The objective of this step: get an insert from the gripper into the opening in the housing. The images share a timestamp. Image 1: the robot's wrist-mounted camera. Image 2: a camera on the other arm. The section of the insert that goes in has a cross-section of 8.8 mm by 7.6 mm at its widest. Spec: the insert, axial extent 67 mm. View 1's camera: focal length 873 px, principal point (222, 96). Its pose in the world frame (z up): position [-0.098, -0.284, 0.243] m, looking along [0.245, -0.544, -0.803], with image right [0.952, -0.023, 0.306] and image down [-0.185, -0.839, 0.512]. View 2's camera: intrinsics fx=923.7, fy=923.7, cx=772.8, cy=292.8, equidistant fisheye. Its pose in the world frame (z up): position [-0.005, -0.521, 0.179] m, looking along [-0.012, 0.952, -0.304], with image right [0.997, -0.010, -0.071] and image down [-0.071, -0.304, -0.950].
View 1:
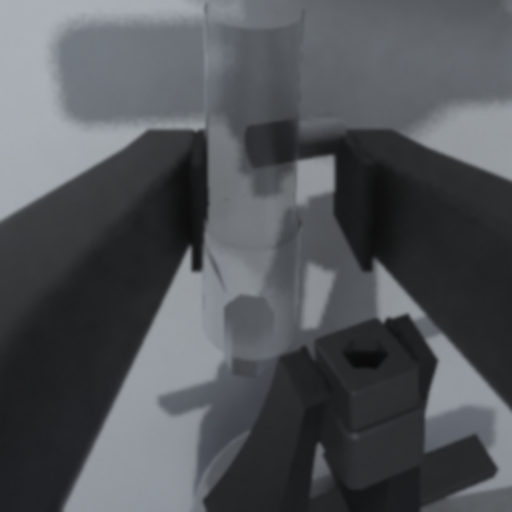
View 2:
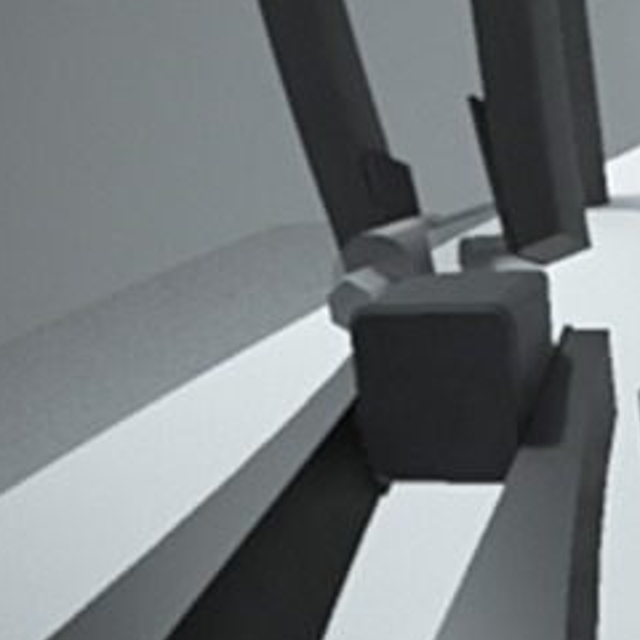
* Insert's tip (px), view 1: (247, 361)
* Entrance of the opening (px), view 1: (365, 353)
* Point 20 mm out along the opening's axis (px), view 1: (363, 272)
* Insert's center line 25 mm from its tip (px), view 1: (249, 245)
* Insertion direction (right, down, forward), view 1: [0.09, 0.87, 0.48]
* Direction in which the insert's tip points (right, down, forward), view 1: [0.00, 0.90, 0.44]
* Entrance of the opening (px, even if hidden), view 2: (496, 333)
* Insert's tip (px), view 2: (349, 307)
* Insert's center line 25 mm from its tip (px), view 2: (421, 273)
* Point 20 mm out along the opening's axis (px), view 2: (530, 297)
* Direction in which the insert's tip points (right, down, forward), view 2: [-0.06, 0.20, -0.98]
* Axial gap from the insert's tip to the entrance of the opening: 10.0 mm
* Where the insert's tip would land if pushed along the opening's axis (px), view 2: (320, 325)
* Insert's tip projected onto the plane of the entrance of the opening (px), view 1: (252, 401)

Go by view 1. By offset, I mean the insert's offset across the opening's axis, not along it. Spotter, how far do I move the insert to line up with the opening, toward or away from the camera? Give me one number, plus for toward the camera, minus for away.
-11.0 mm

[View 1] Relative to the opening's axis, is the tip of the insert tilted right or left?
Left

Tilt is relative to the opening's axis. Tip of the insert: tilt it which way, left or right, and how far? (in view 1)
5° to the right

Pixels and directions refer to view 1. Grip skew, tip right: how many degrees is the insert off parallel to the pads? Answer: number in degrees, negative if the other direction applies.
0

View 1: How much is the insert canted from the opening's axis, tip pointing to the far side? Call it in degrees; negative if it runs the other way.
-3

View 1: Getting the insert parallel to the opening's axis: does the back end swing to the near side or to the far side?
Near side

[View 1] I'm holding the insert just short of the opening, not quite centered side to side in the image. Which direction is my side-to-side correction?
Rightward.

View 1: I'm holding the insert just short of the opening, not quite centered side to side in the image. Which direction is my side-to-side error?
Leftward.

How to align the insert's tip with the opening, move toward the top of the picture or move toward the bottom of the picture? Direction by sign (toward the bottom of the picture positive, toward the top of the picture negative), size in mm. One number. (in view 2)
1.1
